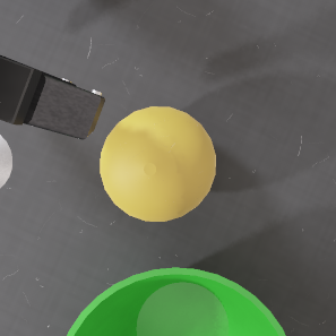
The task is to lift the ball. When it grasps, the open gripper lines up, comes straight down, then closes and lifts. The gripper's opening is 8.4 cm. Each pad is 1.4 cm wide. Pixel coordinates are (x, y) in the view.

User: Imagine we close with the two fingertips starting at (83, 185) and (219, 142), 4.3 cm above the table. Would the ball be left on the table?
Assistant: No.
